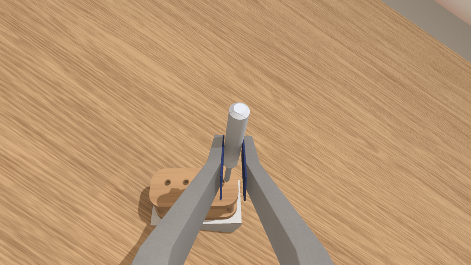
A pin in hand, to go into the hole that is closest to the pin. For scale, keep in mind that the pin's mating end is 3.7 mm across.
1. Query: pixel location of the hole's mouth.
(221, 181)

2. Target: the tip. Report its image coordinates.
(226, 182)

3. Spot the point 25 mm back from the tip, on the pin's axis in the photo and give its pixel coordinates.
(229, 167)

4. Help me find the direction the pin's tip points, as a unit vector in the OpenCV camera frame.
[-0.09, 0.52, 0.85]

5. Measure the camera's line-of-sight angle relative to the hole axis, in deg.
26°

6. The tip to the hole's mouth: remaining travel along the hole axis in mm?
3 mm

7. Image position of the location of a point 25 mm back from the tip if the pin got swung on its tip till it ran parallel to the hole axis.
(226, 164)

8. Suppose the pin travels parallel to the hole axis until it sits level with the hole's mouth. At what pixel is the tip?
(226, 184)

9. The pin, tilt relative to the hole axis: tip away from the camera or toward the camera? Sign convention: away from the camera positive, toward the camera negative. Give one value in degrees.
+4

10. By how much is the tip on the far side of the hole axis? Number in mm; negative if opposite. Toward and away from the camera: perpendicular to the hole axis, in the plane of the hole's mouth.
-2

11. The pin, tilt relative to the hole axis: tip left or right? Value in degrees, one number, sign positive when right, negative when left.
-3

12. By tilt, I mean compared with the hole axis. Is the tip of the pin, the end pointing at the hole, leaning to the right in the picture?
No
